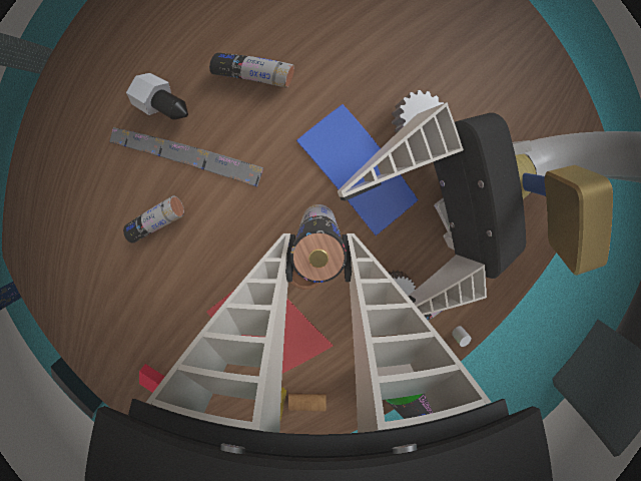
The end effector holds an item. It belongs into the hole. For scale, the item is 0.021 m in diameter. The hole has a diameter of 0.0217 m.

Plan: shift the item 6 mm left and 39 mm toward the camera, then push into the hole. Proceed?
No. That move goes the wrong way. Swing the item's tail end 2.1° toward the camera, pivoting on its tip. Shift the item 6 mm left and 39 mm away from the camera. Then slide it straight in.

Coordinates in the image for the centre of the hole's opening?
[305, 272]

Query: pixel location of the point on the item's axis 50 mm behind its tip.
[318, 242]

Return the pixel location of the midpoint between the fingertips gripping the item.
[318, 238]

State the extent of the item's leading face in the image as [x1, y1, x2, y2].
[302, 204, 334, 235]

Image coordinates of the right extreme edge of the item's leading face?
[334, 221]

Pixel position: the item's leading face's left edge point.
[302, 218]

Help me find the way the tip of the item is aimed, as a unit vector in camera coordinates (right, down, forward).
[0.00, -0.27, 0.96]

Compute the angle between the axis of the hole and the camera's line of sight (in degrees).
22.2°

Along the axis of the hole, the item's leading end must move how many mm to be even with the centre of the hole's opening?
3 mm

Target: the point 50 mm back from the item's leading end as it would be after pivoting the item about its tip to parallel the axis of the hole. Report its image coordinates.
[319, 238]

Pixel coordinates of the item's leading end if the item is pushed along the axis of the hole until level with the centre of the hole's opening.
[318, 219]
